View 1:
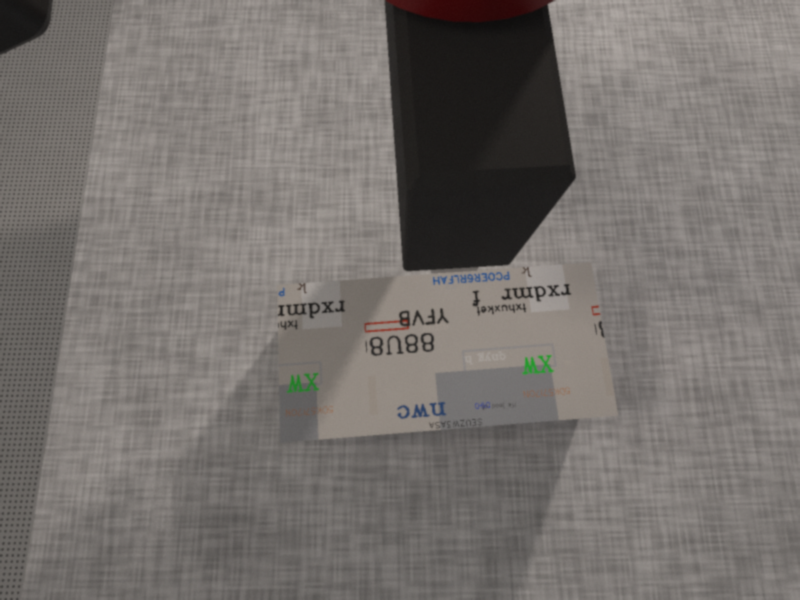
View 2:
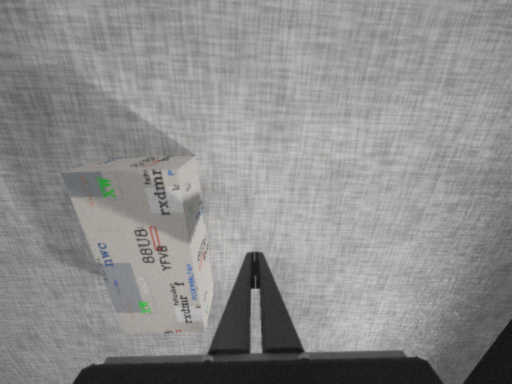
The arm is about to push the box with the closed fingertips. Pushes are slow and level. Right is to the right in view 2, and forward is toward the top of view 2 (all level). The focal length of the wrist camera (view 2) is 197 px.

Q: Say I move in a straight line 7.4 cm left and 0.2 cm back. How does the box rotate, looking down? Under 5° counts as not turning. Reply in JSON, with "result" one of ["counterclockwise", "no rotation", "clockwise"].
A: {"result": "no rotation"}

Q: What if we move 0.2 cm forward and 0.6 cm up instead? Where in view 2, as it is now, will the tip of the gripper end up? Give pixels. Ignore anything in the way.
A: [254, 259]

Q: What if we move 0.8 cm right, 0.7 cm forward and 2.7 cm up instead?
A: [270, 276]
